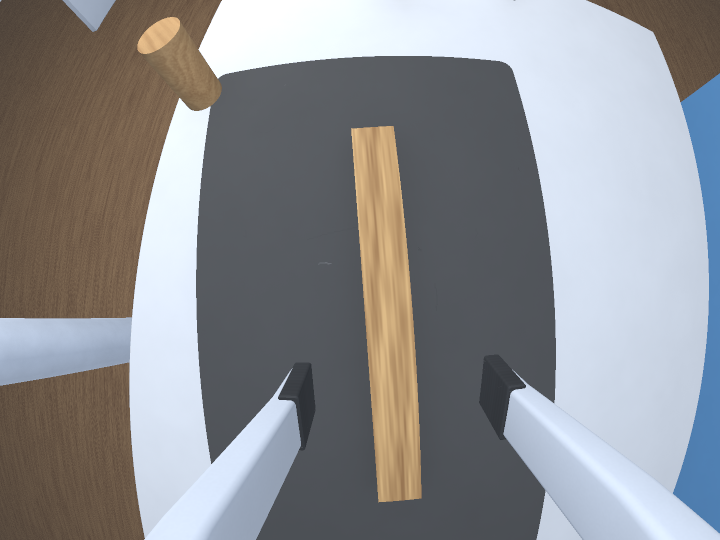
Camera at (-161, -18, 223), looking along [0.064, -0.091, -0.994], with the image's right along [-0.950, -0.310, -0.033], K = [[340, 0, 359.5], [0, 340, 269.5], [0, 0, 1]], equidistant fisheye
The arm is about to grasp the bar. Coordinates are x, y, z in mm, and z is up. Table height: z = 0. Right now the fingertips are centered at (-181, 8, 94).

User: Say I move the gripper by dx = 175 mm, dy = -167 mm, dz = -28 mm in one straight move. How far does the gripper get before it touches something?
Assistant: About 215 mm

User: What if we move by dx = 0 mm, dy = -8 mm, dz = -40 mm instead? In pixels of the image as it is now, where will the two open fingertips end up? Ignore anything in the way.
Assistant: (331, 353) and (462, 348)

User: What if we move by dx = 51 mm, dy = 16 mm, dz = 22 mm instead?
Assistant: (165, 385) and (341, 396)

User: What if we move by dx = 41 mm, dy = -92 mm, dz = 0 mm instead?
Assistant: (294, 143) and (448, 138)

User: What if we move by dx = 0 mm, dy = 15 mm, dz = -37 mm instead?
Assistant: (316, 396) and (448, 392)

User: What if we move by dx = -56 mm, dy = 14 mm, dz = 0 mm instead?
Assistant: (434, 457) and (574, 435)

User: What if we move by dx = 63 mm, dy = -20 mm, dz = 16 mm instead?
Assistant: (171, 284) and (342, 280)

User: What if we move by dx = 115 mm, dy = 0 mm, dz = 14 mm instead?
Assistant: (81, 291) and (195, 290)

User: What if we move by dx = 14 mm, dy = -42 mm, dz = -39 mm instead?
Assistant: (326, 281) and (457, 278)
